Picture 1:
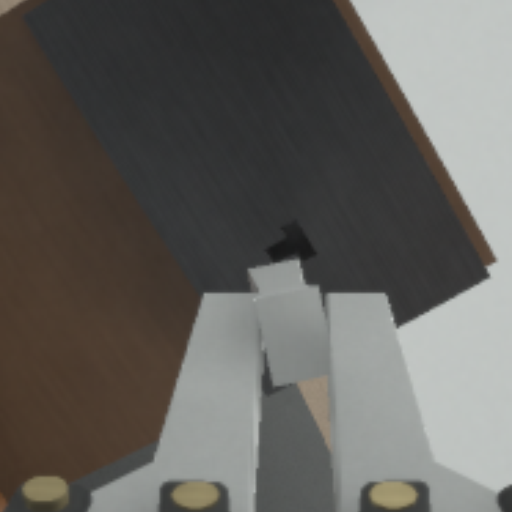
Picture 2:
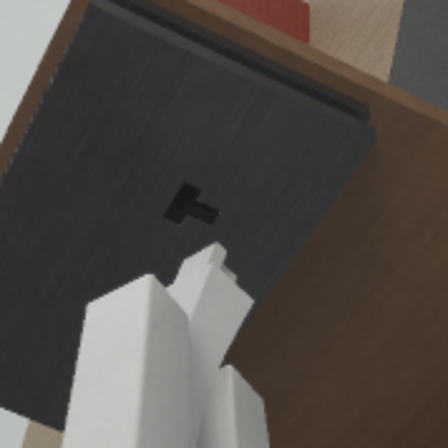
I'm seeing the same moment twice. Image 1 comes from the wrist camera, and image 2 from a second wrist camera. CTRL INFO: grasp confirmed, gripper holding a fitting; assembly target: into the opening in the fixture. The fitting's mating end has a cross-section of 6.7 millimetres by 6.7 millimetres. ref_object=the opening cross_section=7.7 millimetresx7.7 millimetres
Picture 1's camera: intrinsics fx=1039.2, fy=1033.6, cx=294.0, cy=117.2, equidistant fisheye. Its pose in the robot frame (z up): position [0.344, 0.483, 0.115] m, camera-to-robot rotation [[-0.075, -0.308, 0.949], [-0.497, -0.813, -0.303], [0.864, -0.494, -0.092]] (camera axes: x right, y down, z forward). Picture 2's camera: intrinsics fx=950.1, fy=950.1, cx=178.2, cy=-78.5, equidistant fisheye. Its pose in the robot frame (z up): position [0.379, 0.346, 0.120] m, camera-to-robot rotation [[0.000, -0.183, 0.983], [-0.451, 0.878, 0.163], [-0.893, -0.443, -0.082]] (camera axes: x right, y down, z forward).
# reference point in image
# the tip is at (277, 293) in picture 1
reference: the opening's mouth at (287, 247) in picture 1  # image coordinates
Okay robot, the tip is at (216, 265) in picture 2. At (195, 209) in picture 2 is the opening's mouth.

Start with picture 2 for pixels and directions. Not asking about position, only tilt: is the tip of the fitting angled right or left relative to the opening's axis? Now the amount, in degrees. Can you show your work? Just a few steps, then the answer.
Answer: Tip at (216, 265)
10 mm back along its center line: (197, 311)
If it were straight, that would be at (214, 308)
The difference has a component of 16.7 px left
At about 7.37 px/mm, that's 16.7 / 7.37 = 2.3 mm
Its back end leans asin(2.3 / 10) = 13° that way, so its tip points right
=> right, 13 deg

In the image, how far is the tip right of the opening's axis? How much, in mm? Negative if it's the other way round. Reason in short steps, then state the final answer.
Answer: Tip at (216, 265), opening at (195, 209)
Gap along the axis ≈ 14.8 mm
Pushed straight in, it lands at (217, 209)
Its miss has a component of 22.9 px right
Scale that way ≈ 6.34 px/mm
Offset = 22.9 / 6.34 = 3.6 mm
=> +3.6

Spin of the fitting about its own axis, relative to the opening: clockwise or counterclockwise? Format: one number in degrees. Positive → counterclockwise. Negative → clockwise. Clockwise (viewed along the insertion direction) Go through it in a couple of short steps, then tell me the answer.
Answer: Across its tip, its midline runs from (200, 250) to (231, 279)
Matched to the opening, that would run from (196, 254) to (236, 276)
So it's rolled about 19° clockwise
=> -19

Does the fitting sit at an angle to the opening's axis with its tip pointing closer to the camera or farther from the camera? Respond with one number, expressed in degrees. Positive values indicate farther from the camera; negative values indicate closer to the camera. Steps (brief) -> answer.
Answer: Tip at (216, 265)
10 mm back along its center line: (197, 311)
If it were straight, that would be at (214, 308)
The difference has a component of 4.6 px farther from the camera
At about 5.49 px/mm, that's 4.6 / 5.49 = 0.8 mm
Its back end leans asin(0.8 / 10) = 5° that way, so its tip points closer to the camera
=> -5
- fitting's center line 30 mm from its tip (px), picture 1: (290, 324)
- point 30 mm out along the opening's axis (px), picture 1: (289, 311)
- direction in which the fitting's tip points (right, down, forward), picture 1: [-0.08, 0.03, 1.00]
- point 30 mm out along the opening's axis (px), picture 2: (186, 334)
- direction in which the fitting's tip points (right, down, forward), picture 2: [0.28, -0.35, 0.89]
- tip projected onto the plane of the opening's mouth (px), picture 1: (277, 263)
